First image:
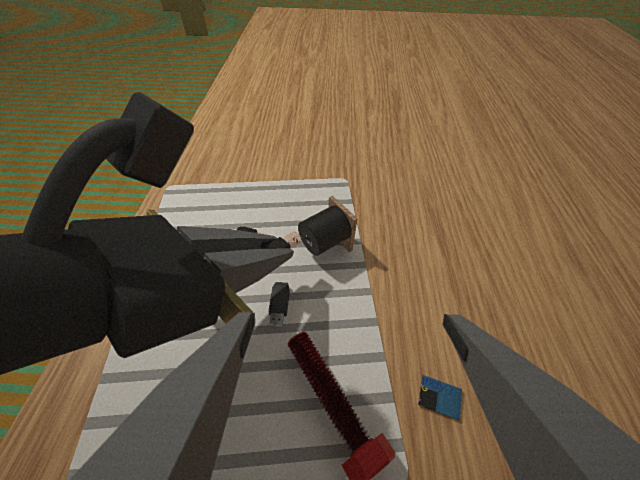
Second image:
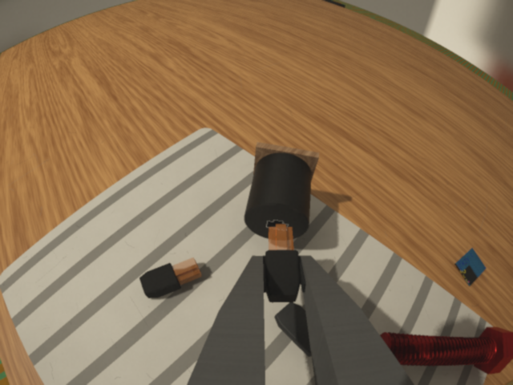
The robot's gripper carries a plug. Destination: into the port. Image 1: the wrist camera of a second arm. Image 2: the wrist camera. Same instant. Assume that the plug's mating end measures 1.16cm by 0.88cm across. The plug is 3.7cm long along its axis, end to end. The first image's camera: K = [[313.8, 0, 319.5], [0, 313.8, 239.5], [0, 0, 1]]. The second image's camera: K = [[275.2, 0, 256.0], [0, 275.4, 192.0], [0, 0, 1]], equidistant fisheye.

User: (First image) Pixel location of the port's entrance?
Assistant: (308, 240)

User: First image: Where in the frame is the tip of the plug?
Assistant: (297, 236)

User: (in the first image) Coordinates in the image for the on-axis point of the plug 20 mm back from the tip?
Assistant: (281, 247)

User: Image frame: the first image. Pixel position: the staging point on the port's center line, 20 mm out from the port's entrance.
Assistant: (291, 250)

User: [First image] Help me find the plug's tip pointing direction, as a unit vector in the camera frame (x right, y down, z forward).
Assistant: [0.71, -0.49, 0.51]

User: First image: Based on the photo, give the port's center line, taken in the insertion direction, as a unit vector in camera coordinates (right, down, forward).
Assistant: [0.80, -0.45, 0.39]

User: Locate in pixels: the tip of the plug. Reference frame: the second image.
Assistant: (280, 230)

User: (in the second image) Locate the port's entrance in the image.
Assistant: (277, 225)

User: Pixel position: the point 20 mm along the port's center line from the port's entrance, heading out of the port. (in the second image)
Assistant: (272, 256)

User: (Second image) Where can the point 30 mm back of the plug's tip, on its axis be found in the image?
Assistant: (282, 284)

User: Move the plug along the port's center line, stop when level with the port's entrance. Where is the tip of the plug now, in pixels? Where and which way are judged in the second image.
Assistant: (282, 209)

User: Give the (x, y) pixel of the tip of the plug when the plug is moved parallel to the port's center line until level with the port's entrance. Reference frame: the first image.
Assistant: (308, 230)

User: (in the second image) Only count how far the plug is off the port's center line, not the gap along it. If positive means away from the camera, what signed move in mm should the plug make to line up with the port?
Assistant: +16.4 mm

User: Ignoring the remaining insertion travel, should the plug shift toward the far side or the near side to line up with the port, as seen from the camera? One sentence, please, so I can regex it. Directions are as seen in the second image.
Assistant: It should shift toward the far side.

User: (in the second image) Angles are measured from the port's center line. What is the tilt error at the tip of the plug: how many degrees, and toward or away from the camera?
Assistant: 4° away from the camera

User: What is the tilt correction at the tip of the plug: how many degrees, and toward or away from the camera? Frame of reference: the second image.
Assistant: 4° toward the camera

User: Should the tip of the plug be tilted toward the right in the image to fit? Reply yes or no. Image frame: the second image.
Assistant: yes

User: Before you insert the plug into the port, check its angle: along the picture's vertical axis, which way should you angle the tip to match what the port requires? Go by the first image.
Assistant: Down
